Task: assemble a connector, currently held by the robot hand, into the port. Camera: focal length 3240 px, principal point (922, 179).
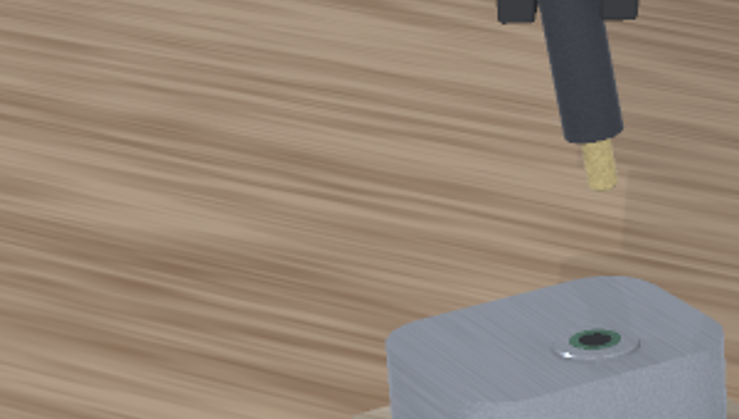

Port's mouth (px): (595, 339)
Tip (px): (604, 187)
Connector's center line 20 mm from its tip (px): (585, 85)
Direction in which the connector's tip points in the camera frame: [0.13, 0.92, 0.37]
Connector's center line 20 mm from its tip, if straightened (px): (598, 83)
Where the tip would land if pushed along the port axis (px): (611, 331)
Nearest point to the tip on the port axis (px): (587, 194)

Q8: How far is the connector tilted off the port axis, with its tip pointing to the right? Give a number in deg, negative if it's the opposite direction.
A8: 7

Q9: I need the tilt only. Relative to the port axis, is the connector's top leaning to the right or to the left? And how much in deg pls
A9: 7 degrees left

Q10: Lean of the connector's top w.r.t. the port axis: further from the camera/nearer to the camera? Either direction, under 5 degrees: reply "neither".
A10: neither

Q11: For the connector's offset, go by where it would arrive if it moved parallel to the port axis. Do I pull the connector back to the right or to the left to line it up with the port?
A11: left

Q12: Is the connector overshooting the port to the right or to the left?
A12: right
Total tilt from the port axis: 7 degrees
